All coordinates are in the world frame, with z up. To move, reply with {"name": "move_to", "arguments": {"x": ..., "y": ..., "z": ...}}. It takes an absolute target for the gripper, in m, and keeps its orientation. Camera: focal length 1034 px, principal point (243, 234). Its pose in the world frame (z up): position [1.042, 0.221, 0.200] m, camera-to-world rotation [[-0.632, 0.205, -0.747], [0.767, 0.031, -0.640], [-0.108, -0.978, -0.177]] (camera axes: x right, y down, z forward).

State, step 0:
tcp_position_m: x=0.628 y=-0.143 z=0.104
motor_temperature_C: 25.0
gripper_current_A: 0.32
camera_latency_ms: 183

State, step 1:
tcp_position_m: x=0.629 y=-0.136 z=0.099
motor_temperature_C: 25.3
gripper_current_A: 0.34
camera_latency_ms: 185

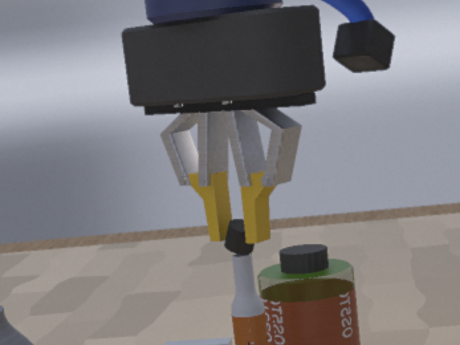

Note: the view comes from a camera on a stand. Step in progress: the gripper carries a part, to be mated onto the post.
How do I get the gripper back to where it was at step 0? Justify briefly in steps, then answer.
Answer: Now at x=0.629 y=-0.136 z=0.099
Move by x=-0.001 y=-0.007 z=0.005
x: 0.629 - 0.001 = 0.628
y: -0.136 - 0.007 = -0.143
z: 0.099 + 0.005 = 0.104
Final answer: {"name": "move_to", "arguments": {"x": 0.628, "y": -0.143, "z": 0.104}}
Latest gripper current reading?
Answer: 0.34 A
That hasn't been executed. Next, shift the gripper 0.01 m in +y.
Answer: {"name": "move_to", "arguments": {"x": 0.629, "y": -0.126, "z": 0.099}}
